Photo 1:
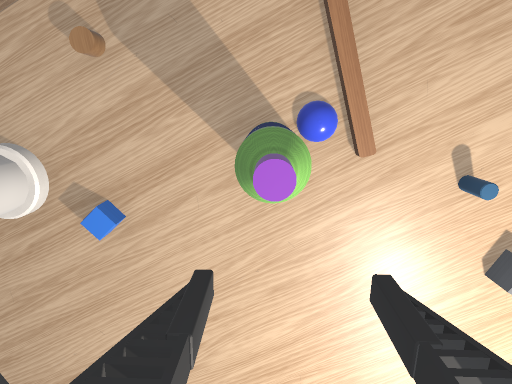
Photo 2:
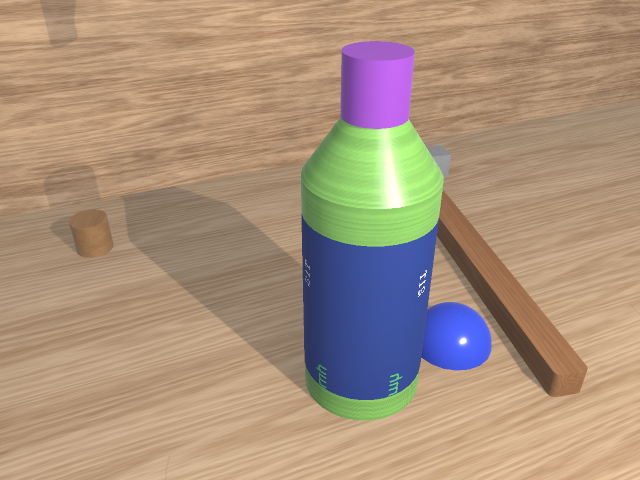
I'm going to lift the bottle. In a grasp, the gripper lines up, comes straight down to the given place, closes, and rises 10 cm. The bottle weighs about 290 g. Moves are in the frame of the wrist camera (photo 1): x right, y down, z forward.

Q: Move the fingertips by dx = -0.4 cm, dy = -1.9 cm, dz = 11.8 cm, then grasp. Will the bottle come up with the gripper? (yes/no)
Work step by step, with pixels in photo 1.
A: Open fingertips: [228, 213] and [308, 214]
Their height above the table: 14.5 cm
Way in: clear.
Between the pads: nothing. They close 1.3 cm to the side of it.
Answer: no

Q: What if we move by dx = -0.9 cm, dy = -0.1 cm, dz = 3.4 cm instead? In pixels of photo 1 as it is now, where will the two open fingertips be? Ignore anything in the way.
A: [204, 261] and [327, 265]

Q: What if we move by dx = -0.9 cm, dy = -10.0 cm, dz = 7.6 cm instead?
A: [215, 88] and [312, 89]

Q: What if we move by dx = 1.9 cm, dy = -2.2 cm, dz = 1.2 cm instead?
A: [261, 223] and [404, 226]
